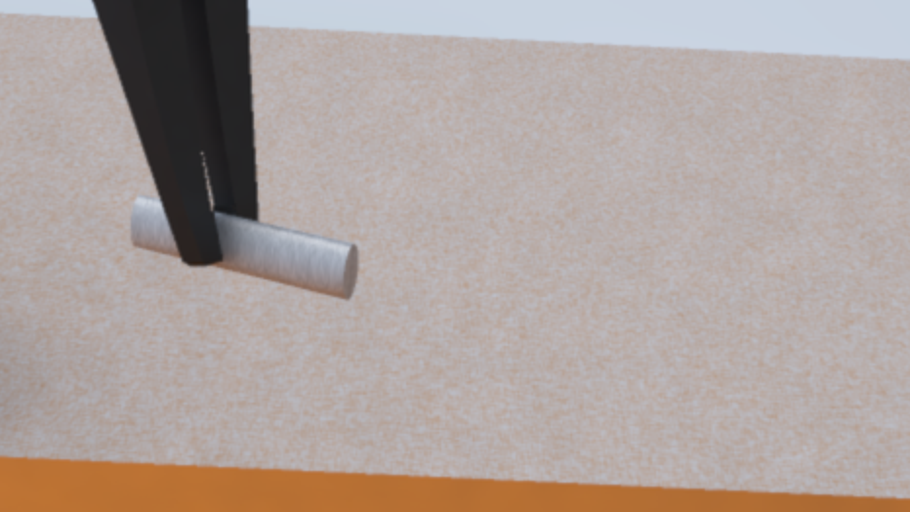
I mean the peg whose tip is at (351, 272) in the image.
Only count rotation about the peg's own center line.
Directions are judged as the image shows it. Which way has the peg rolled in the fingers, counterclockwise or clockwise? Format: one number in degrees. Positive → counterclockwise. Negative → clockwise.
-11

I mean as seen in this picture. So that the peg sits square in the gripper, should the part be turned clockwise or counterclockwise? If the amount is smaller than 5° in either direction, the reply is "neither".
counterclockwise

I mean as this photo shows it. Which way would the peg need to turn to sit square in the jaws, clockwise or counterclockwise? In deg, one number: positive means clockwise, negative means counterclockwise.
-11

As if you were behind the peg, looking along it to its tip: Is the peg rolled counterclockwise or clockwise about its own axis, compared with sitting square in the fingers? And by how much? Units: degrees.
counterclockwise, 11°
